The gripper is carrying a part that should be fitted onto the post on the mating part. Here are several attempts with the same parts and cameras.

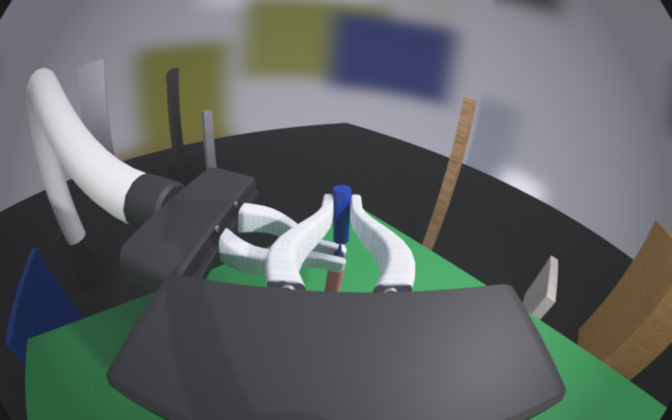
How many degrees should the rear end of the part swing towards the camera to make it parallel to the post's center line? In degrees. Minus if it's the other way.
2

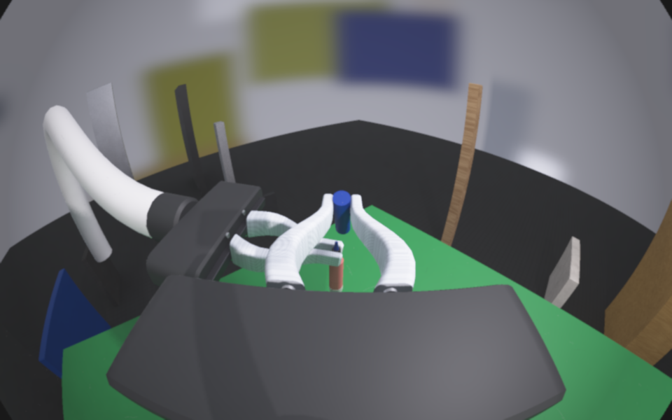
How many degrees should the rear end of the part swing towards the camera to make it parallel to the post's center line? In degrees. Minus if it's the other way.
-26

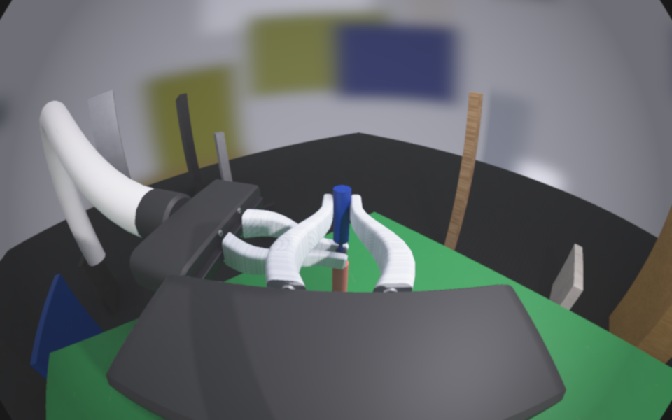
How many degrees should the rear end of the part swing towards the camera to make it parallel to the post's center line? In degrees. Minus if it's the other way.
0

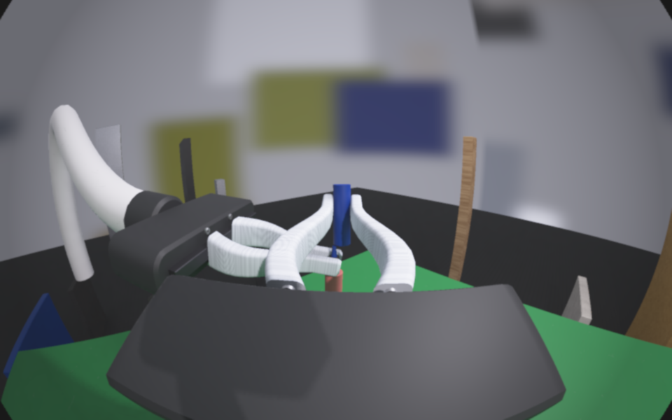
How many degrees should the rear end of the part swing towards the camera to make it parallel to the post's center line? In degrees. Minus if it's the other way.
5

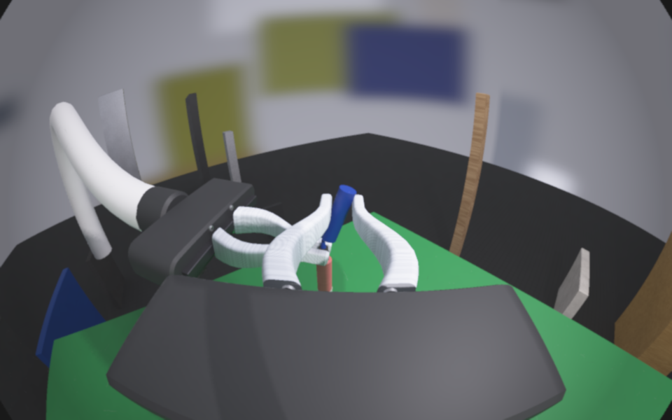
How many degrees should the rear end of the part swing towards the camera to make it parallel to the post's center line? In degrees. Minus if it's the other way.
-1

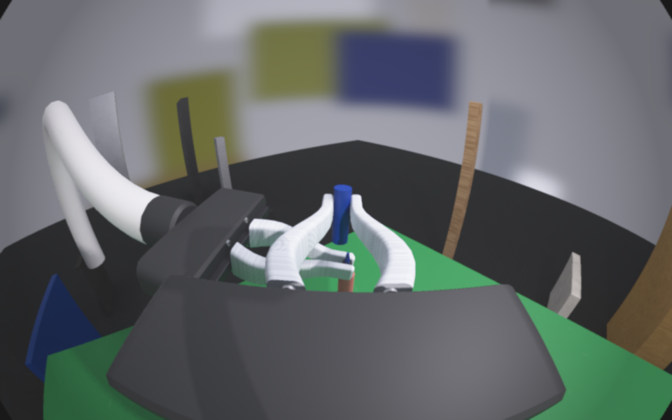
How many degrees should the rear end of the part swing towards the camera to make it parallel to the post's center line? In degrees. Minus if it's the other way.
2

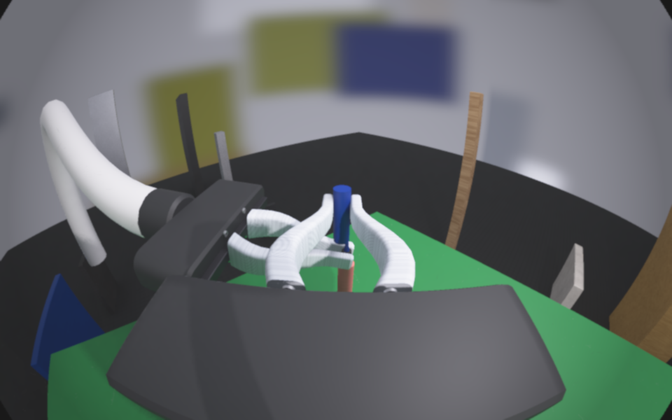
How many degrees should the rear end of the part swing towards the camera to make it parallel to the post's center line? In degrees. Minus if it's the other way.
0

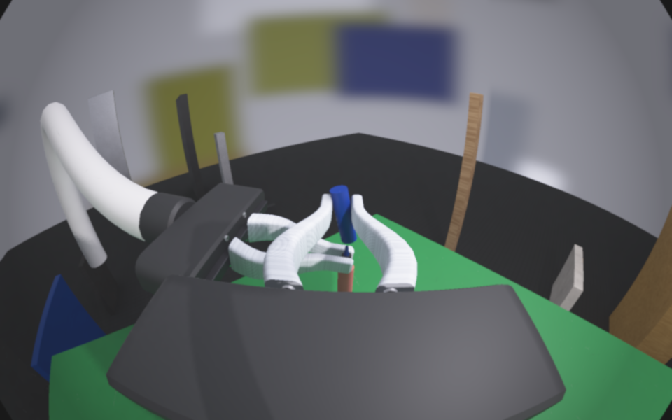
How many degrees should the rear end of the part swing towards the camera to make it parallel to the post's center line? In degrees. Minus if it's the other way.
-2
